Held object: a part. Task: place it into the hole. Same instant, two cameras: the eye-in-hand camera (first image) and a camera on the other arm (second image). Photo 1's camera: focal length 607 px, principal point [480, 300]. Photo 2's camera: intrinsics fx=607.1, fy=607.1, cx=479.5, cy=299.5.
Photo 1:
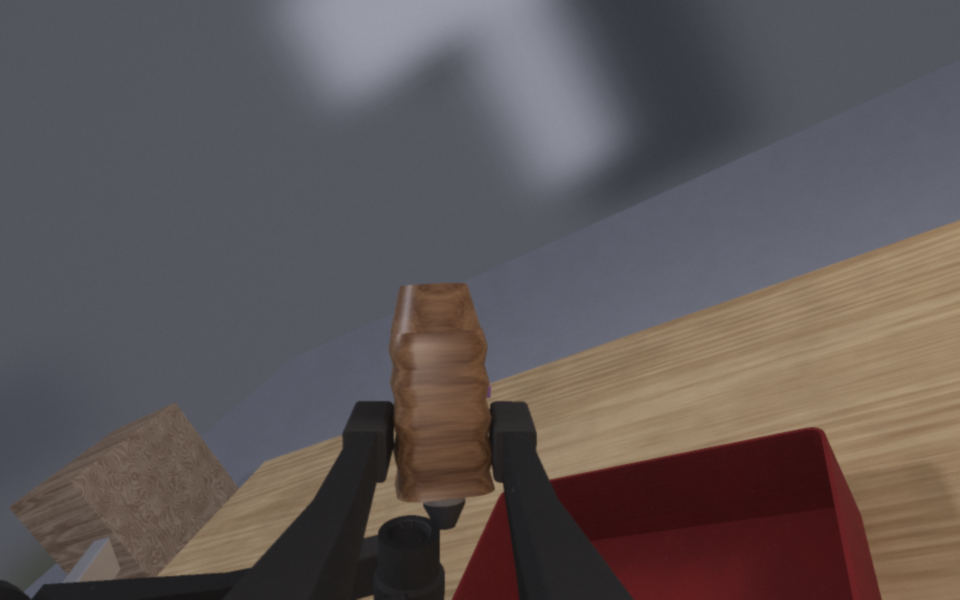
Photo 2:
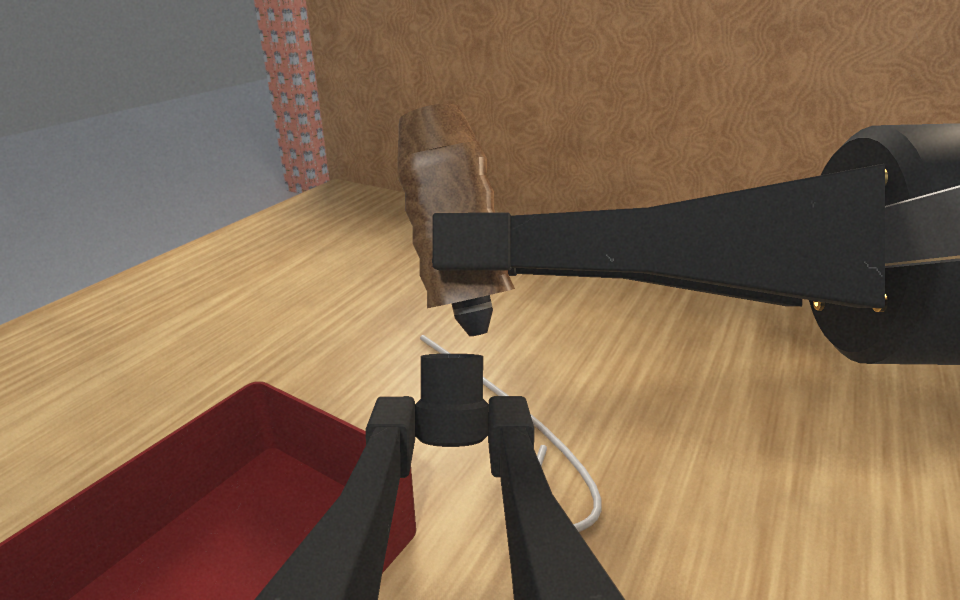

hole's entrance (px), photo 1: [409, 531]
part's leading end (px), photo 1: [445, 526]
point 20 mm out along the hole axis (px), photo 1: [408, 468]
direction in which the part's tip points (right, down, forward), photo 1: [0.05, 1.00, -0.02]
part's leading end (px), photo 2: [478, 334]
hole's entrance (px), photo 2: [451, 356]
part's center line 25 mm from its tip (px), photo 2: [460, 254]
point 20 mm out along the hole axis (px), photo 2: [452, 286]
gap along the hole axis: 6 mm
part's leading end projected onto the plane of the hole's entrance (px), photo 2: [478, 353]
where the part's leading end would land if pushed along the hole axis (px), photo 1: [445, 544]
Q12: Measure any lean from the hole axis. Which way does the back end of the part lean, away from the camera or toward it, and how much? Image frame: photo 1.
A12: Away from the camera, 12.5 degrees.
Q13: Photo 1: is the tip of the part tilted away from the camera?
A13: no
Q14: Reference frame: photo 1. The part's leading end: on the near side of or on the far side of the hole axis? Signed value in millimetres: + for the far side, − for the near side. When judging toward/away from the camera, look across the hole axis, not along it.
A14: -7
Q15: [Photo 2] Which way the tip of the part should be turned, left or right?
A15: It should be turned to the left.
